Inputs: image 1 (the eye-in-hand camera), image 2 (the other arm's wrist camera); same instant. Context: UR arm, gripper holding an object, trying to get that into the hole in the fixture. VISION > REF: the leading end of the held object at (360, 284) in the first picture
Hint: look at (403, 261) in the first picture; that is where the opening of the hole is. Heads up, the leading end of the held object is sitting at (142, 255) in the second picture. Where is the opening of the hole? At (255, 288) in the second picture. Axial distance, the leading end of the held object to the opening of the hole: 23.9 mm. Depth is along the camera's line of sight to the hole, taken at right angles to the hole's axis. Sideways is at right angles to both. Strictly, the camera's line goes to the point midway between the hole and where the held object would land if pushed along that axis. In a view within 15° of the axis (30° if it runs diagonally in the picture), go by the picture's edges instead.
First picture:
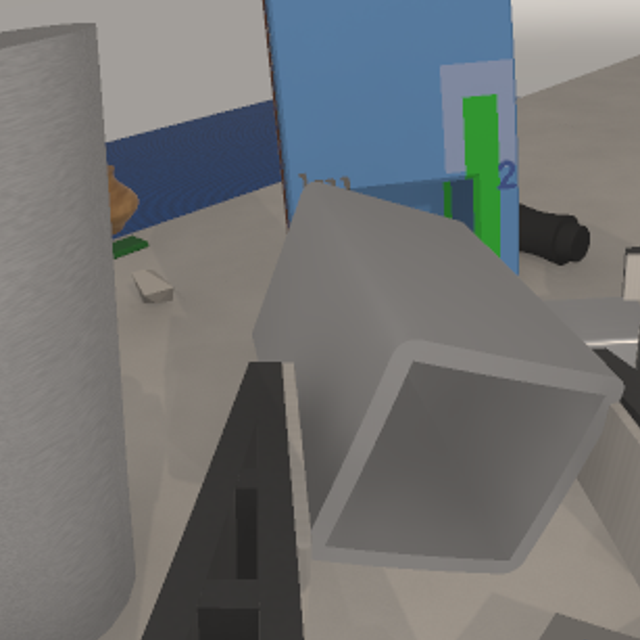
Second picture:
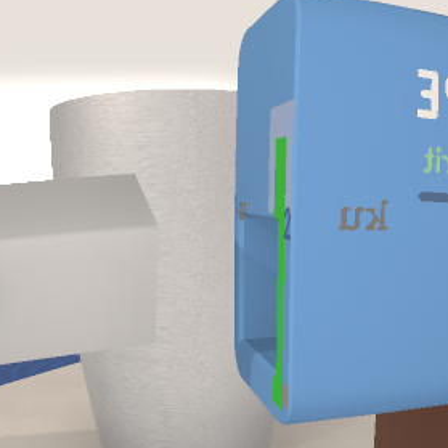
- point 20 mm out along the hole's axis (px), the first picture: (423, 303)
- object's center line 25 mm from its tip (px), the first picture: (403, 360)
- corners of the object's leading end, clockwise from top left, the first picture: (306, 178), (471, 224), (406, 375), (248, 342)
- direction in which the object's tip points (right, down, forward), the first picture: [-0.11, -0.28, 0.95]
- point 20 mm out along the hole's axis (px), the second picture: (165, 292)
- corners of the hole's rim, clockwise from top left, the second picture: (239, 216), (276, 223), (274, 374), (239, 339)
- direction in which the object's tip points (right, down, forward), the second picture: [0.89, -0.13, 0.44]
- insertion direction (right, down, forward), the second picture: [0.93, -0.06, 0.36]
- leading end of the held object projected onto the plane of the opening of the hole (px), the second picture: (243, 252)
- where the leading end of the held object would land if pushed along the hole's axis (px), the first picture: (344, 236)

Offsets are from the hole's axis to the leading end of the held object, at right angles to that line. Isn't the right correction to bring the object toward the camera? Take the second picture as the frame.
Yes

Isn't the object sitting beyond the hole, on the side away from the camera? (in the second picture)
Yes

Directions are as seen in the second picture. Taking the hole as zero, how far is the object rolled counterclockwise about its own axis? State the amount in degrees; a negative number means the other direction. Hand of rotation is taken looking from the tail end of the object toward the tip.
-24.0

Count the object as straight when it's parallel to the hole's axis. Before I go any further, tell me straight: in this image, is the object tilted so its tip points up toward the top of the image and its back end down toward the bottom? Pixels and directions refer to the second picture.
Yes

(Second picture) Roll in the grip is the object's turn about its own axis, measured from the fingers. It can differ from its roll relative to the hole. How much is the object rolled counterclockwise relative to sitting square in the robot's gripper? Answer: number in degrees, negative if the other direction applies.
-17.7

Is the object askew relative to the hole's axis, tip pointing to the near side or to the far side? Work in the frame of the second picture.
far side

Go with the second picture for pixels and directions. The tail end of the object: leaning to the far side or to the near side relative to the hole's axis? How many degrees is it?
5.8° to the near side
